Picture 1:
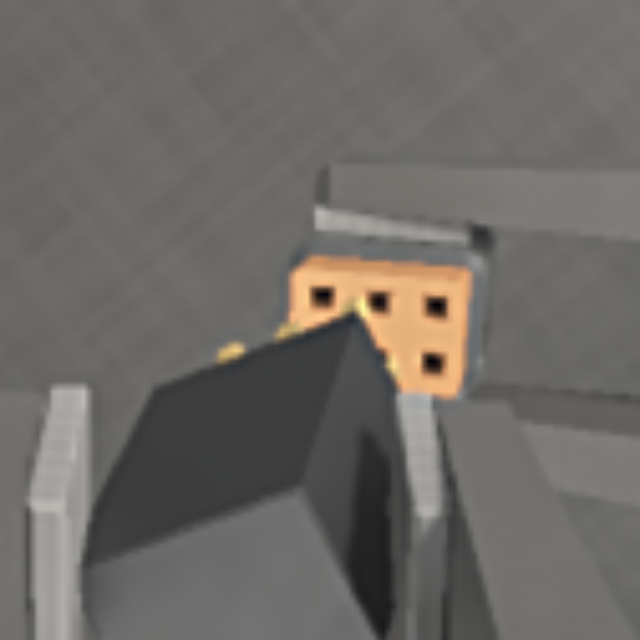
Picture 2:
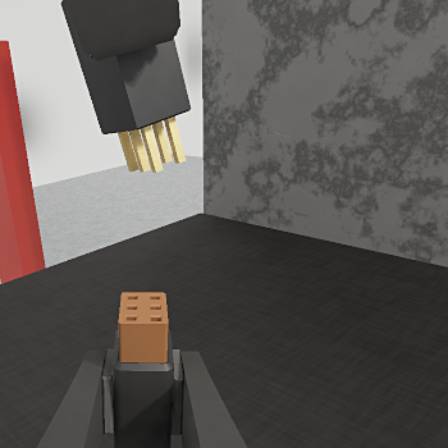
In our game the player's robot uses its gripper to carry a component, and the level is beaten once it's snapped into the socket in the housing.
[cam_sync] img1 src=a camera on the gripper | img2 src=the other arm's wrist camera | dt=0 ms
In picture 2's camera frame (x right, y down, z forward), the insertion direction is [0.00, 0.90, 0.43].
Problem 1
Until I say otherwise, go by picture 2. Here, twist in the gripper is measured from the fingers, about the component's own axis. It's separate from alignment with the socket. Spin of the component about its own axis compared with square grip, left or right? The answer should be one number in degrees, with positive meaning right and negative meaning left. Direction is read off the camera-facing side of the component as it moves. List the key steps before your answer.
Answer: Across its tip, its midline runs from (142, 172) to (170, 160)
Square in the fingers, that would run from (140, 171) to (172, 161)
So it's rolled about 28° right
Answer: 28
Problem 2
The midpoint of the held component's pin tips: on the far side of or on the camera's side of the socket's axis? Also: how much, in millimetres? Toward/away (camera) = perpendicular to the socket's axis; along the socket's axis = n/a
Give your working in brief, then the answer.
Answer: Tip at (156, 166), socket at (143, 307)
Gap along the axis ≈ 29.4 mm
Pushed straight in, it lands at (154, 302)
Its miss has a component of 4.5 px away from the camera
Scale that way ≈ 2.02 px/mm
Offset = 4.5 / 2.02 = 2.2 mm
Answer: Far side, 2.2 mm
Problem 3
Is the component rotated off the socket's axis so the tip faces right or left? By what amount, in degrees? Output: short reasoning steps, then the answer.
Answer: Tip at (156, 166)
20 mm back along its center line: (125, 56)
If it were straight, that would be at (158, 51)
The difference has a component of 33.0 px left
At about 5.63 px/mm, that's 33.0 / 5.63 = 5.9 mm
Its tail end leans asin(5.9 / 20) = 17° that way, so its tip points right
Answer: Right, 17 deg
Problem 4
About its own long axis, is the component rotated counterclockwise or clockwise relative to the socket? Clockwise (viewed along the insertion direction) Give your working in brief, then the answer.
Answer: Across its tip, its midline runs from (142, 172) to (170, 160)
Matched to the socket, that would run from (140, 171) to (172, 161)
So it's rolled about 28° counterclockwise
Answer: Counterclockwise
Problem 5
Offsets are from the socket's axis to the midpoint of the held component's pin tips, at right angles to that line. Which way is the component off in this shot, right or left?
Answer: It's off to the right.
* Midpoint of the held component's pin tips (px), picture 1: (310, 360)
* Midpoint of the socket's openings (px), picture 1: (375, 332)
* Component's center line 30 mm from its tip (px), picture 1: (228, 589)
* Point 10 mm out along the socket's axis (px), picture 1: (364, 350)
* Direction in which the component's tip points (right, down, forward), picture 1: [0.22, -0.36, 0.91]
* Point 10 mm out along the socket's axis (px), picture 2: (143, 263)
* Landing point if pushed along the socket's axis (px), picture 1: (352, 303)
